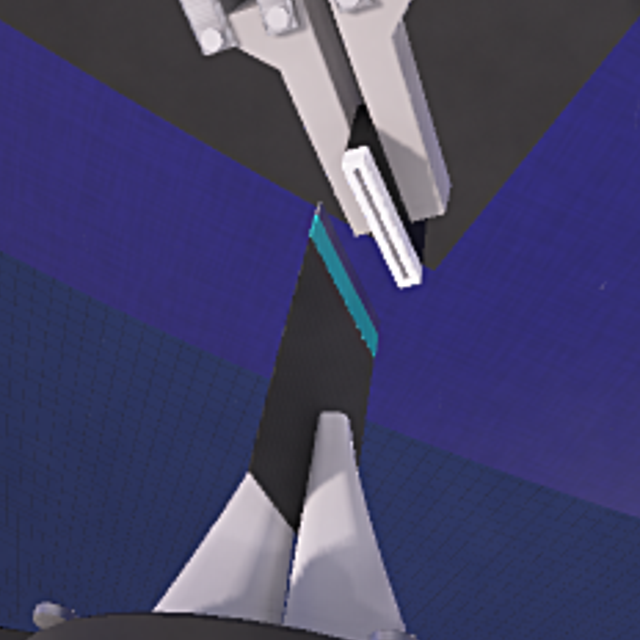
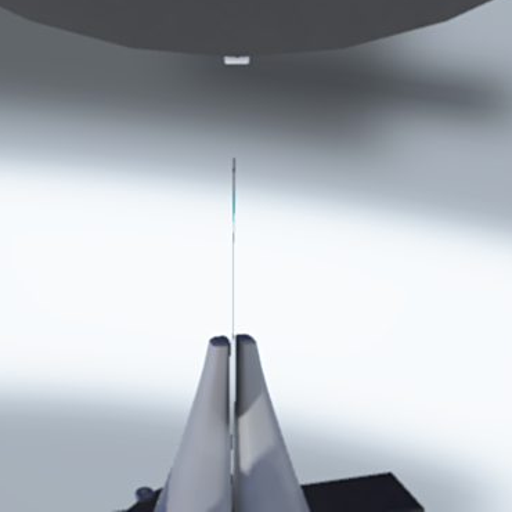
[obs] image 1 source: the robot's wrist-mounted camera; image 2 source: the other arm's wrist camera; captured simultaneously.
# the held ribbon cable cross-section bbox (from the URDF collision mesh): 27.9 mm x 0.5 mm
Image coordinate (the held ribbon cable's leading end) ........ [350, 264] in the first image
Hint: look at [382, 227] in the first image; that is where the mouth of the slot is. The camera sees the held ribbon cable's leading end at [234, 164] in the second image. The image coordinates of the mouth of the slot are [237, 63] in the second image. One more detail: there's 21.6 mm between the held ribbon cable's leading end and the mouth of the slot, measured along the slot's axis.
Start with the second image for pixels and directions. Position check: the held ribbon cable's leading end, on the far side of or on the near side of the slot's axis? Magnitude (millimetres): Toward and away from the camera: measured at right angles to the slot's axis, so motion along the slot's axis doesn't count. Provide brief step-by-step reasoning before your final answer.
The second image: tip at [234, 164], slot at [237, 63]
The first image: tip at [350, 264], slot at [382, 227]
Let g be the gap along the axis, d the offset away from the second image's camera, and s the offset to the right in the second image
s ≈ -0.6 mm
In the second image it looks 21.7 mm out along the axis: 1.0 g = 21.7
In the first image it looks 7.4 mm out along the axis: 0.6 g + 0.7 d - 0.38 s = 7.4
Solving: g = 21.7 mm, d = -8.4 mm
Answer: Near side, 8.4 mm
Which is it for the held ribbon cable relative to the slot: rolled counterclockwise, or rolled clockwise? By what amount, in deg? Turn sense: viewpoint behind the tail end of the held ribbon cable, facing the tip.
0°
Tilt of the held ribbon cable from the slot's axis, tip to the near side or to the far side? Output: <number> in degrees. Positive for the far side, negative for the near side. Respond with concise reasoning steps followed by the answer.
Tip at [234, 164]
50 mm back along its center line: [232, 384]
If it were straight, that would be at [232, 382]
The difference has a component of 1.7 px to the near side
At about 1.82 px/mm, that's 1.7 / 1.82 = 0.9 mm
Its tail end leans asin(0.9 / 50) = 1° that way, so its tip points to the far side
Answer: 1
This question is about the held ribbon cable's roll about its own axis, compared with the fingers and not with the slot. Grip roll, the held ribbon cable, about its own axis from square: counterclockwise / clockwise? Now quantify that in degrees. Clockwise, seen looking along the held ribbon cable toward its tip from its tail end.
Counterclockwise, 16°
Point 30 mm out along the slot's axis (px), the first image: [366, 329]
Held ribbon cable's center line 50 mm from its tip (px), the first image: [307, 485]
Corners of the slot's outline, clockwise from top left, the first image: [352, 171], [358, 169], [410, 279], [404, 280]
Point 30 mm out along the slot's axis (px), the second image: [236, 195]
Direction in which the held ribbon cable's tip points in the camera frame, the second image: [0.00, -0.99, -0.14]
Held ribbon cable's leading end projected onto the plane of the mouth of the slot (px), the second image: [234, 63]
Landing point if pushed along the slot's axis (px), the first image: [364, 195]
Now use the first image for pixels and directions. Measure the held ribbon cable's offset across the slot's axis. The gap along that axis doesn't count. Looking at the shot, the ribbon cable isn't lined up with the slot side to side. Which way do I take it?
Right
